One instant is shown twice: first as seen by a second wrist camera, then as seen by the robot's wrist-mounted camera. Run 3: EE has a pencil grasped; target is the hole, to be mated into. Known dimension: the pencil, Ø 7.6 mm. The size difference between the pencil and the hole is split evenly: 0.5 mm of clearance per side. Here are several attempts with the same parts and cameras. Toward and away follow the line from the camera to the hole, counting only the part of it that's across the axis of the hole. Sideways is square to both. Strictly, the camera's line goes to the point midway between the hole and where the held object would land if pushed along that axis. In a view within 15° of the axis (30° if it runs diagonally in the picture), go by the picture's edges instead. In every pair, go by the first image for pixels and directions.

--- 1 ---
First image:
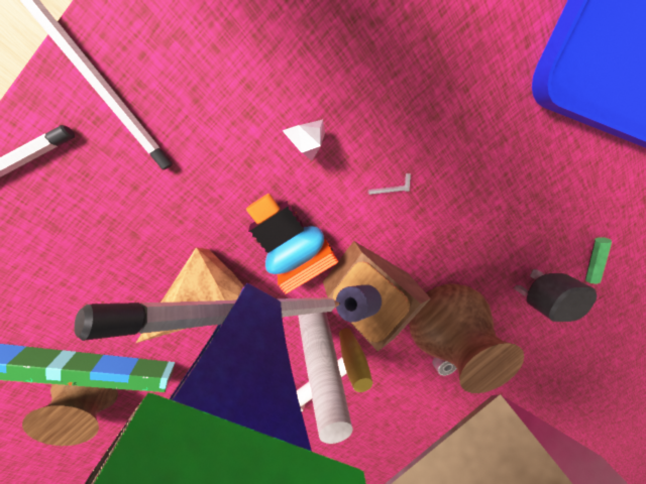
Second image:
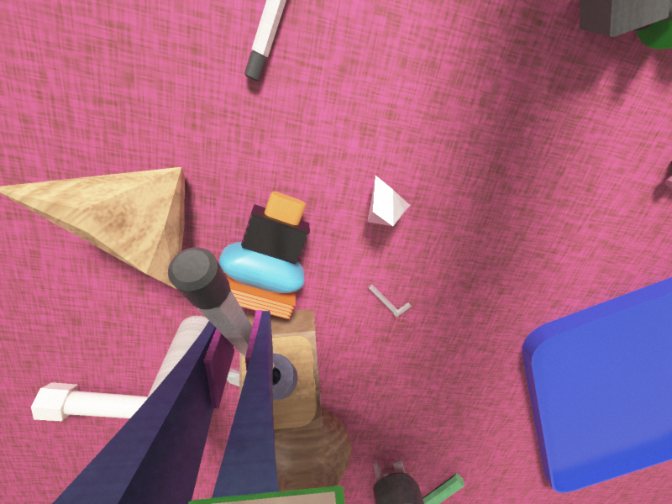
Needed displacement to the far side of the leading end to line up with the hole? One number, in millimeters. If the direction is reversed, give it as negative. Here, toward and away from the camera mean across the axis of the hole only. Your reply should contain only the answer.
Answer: -1.1
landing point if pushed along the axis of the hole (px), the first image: [348, 301]
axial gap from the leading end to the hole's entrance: 11.4 mm

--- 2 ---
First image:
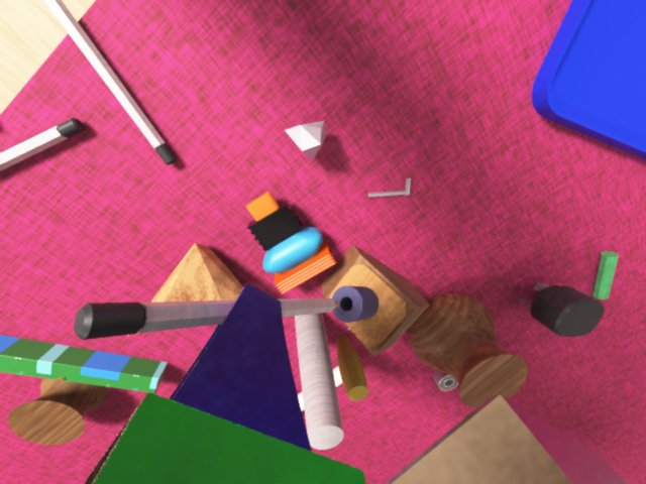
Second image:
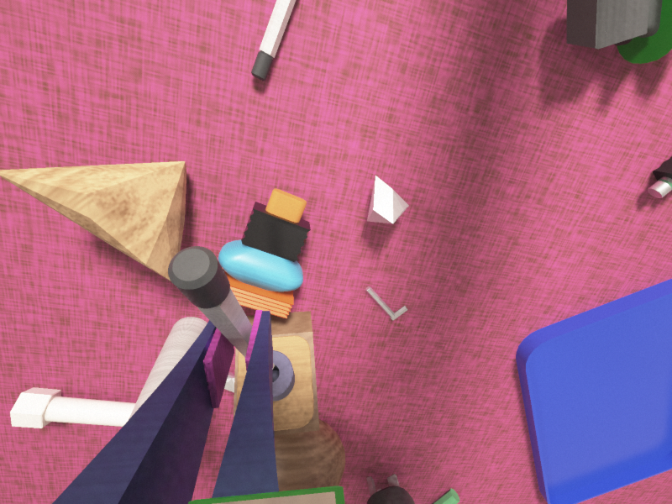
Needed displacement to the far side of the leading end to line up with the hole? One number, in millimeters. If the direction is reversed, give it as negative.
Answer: -0.2
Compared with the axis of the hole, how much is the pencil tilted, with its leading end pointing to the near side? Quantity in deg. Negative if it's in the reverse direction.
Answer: 0
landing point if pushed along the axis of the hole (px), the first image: [346, 303]
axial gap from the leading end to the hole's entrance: 7.3 mm

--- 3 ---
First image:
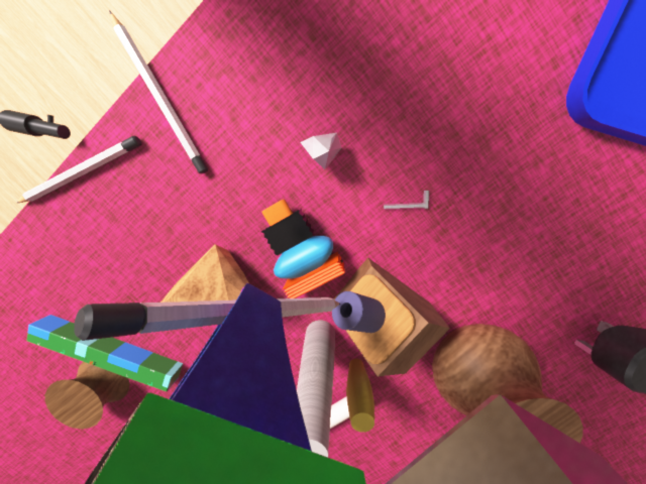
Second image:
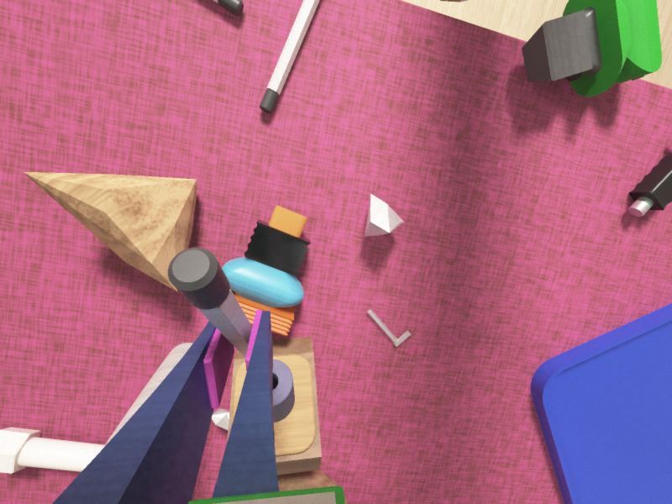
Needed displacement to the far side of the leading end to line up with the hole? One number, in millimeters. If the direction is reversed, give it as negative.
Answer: -4.0
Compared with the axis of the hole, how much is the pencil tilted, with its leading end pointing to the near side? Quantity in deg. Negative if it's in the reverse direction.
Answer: -11
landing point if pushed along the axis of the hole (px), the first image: [341, 304]
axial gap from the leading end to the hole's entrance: 1.7 mm

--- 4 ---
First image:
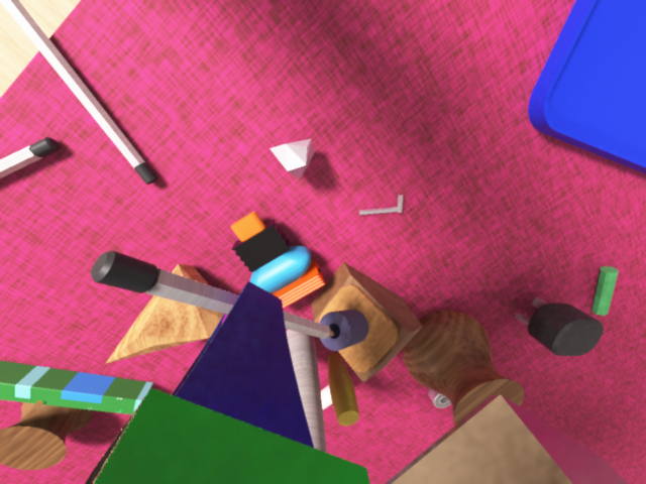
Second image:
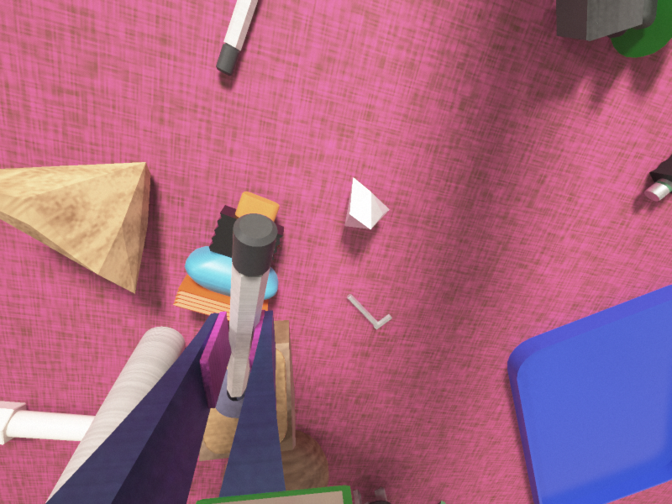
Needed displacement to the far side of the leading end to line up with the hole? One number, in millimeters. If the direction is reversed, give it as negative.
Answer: 1.2
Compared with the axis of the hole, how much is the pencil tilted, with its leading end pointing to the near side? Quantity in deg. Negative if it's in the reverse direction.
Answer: -6
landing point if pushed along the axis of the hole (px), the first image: [336, 334]
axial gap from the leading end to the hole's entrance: 2.2 mm

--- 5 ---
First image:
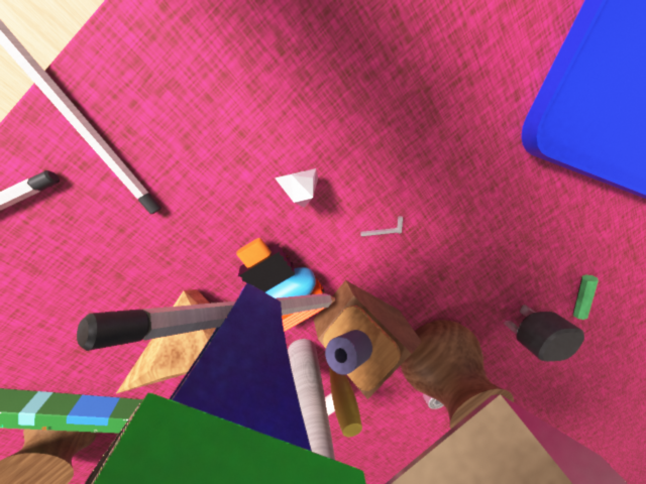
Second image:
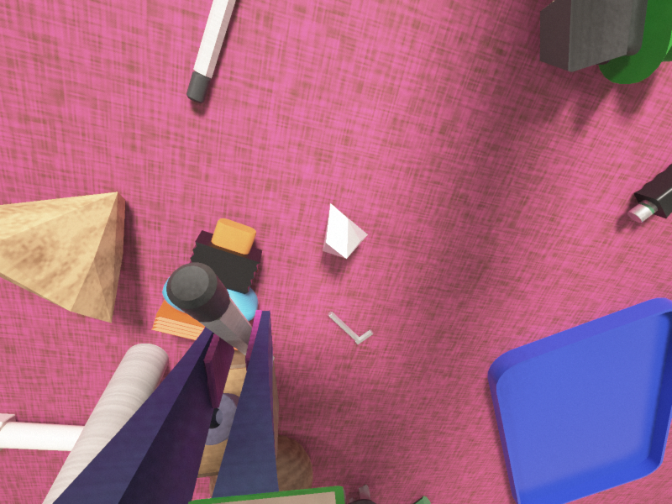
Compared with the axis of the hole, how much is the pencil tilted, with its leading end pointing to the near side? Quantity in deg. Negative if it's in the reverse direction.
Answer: 0
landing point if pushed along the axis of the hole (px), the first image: [342, 298]
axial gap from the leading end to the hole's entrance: 9.2 mm

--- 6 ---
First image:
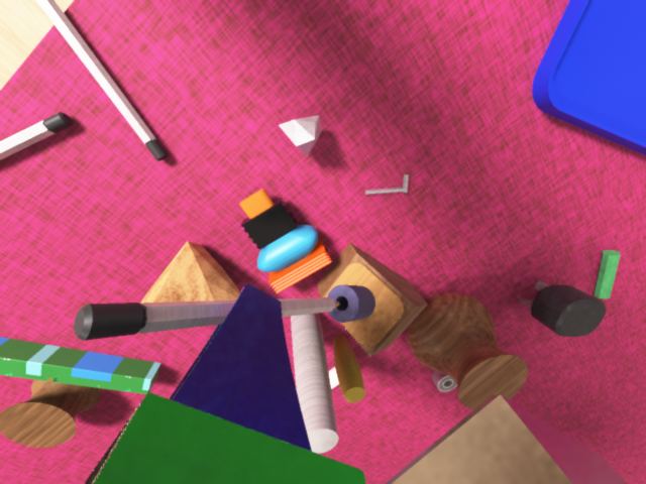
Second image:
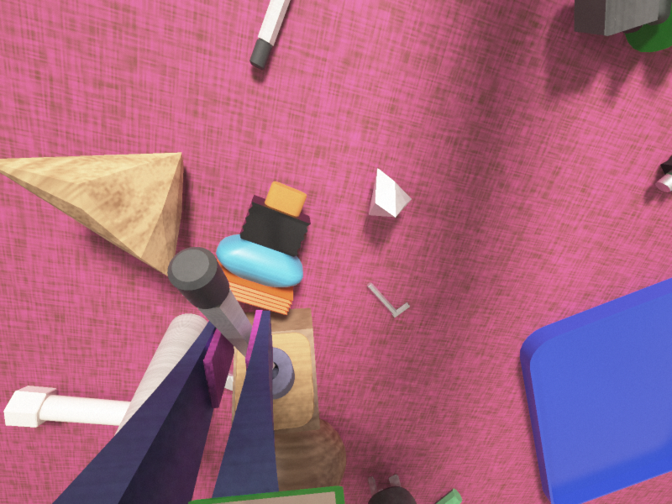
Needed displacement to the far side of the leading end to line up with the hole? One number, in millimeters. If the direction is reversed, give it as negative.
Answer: 0.0
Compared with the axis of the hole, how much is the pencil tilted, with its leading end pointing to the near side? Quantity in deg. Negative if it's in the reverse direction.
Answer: 0
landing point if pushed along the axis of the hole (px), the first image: [341, 303]
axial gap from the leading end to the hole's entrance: 2.0 mm
